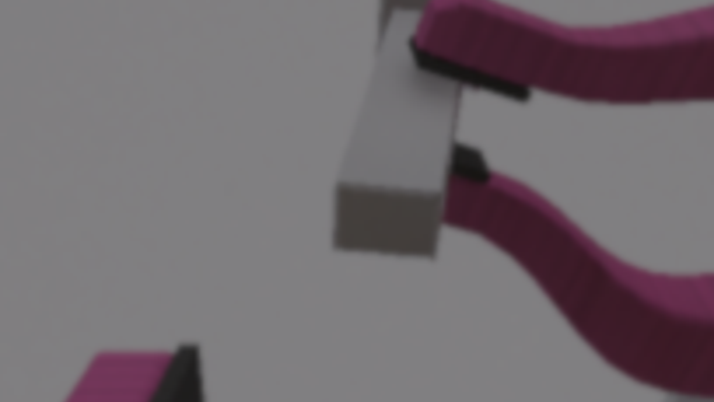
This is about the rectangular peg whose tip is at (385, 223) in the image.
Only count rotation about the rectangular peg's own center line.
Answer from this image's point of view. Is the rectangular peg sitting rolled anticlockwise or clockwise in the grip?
anticlockwise
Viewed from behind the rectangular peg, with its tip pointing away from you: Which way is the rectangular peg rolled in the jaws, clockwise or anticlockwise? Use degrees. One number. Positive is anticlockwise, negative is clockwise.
-19
